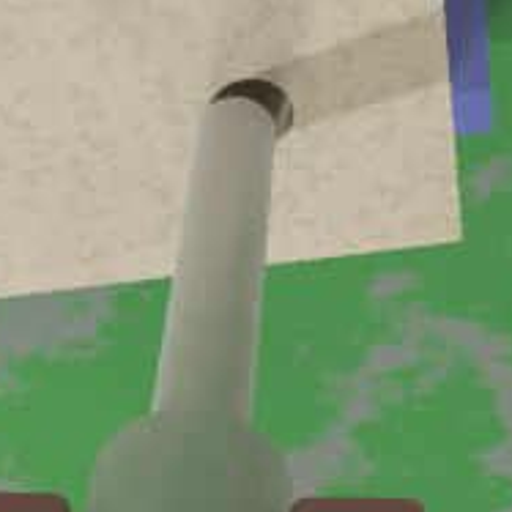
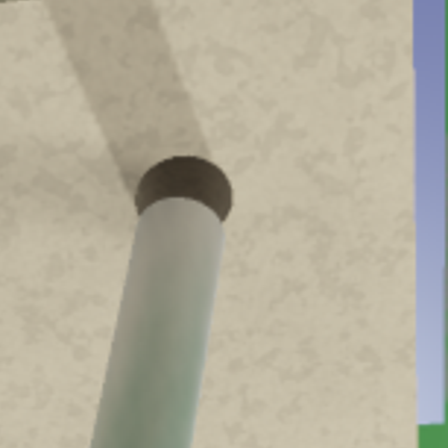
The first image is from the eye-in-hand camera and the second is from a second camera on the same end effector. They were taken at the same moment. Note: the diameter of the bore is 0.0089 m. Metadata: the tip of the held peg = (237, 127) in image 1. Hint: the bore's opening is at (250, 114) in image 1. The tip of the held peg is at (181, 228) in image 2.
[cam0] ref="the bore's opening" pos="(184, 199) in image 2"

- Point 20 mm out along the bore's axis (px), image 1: (254, 241)
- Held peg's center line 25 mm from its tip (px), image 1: (220, 262)
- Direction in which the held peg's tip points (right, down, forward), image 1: [0.07, -0.61, 0.79]
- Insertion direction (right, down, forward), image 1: [-0.01, -0.71, 0.70]
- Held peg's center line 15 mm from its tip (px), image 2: (161, 338)
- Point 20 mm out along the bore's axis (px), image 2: (191, 333)
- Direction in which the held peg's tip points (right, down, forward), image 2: [0.14, -0.75, 0.64]
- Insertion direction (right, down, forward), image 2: [-0.01, -0.71, 0.70]
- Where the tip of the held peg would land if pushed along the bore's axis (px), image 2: (180, 212)
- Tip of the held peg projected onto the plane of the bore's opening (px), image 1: (237, 112)
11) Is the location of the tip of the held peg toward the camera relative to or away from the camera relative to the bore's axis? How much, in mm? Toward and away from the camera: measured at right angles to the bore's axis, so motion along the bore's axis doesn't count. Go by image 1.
0 mm
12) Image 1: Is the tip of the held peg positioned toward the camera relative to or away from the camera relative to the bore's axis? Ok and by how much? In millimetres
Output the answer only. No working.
0 mm
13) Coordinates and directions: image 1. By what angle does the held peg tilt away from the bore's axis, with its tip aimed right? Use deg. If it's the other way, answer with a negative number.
3.9
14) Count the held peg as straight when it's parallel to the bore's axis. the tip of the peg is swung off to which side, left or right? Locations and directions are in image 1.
right
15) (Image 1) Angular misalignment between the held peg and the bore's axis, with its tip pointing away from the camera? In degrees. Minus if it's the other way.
8.2
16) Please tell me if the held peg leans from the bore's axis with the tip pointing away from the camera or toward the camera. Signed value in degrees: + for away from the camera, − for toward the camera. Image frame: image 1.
8.2
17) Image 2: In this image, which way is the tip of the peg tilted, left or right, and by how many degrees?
Right, 8.5 degrees
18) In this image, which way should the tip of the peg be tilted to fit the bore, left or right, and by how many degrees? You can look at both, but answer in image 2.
Left, 8.5 degrees
